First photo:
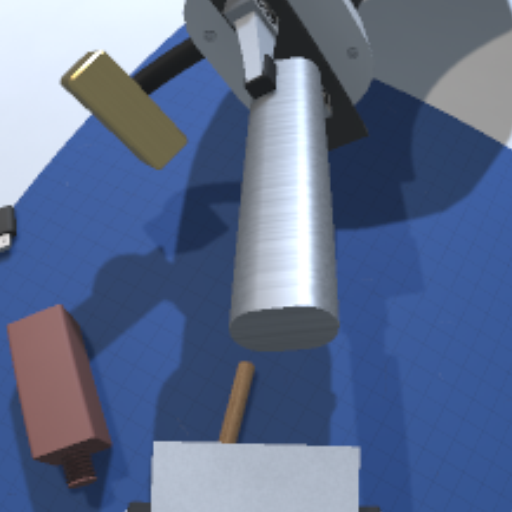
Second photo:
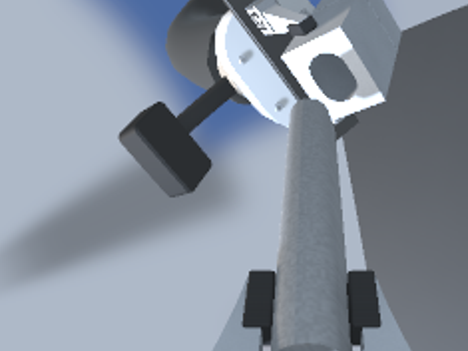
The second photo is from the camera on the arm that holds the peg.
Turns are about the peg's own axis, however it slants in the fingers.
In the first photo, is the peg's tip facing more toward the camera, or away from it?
Toward
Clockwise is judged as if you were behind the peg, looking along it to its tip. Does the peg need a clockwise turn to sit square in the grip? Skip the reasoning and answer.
Yes
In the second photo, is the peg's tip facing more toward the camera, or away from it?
Away
